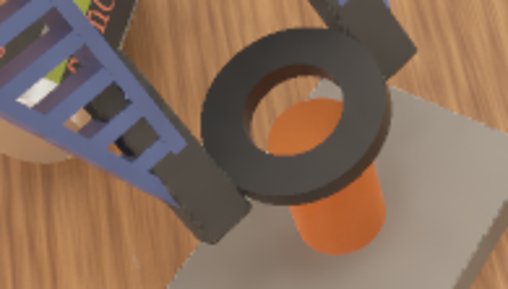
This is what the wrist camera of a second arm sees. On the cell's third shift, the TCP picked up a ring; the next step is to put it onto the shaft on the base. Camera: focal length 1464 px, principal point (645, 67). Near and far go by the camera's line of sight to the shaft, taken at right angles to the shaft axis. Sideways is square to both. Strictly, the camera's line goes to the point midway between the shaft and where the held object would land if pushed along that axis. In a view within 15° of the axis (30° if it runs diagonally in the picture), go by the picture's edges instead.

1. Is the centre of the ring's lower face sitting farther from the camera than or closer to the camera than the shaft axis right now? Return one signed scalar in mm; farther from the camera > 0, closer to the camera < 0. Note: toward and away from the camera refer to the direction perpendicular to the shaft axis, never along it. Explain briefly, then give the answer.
Lower end at (300, 120), shaft at (316, 137)
Gap along the axis ≈ 4.6 mm
Pushed straight on, it lands at (305, 134)
Its miss has a component of 5.9 px farther from the camera
Scale that way ≈ 4.59 px/mm
Offset = 5.9 / 4.59 = 1.3 mm
Answer: 1.3
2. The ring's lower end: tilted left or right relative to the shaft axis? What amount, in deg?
8 degrees right
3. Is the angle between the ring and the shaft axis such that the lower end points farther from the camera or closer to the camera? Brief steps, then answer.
If it were straight, the ring would be seen about 36° from end-on
It's seen about 32° from end-on
Its rear end leans 36 - 32 = 4° closer to the camera, so its lower end points farther from the camera
Answer: Farther
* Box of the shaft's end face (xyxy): [267, 98, 364, 178]
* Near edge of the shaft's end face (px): (328, 175)
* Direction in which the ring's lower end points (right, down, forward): [0.09, 0.47, 0.88]
